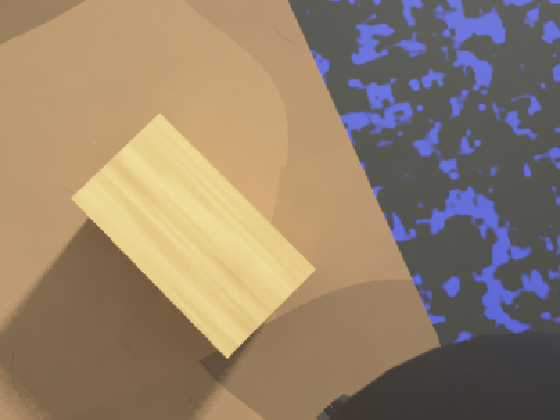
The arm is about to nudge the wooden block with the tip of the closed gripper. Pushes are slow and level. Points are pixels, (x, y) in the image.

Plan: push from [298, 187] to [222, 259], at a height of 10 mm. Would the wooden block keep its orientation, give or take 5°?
No
